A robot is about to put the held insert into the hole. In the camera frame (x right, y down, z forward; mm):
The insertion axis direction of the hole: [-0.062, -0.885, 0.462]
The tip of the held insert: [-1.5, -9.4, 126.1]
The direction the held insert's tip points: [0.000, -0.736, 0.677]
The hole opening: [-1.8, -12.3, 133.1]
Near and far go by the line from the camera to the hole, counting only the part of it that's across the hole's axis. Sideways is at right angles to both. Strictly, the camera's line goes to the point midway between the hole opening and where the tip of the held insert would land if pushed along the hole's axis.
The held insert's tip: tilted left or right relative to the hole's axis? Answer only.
Right
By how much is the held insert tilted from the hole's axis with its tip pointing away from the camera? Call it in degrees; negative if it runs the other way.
15
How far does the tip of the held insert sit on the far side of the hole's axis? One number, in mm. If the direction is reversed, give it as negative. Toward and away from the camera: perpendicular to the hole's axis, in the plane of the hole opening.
-4.9
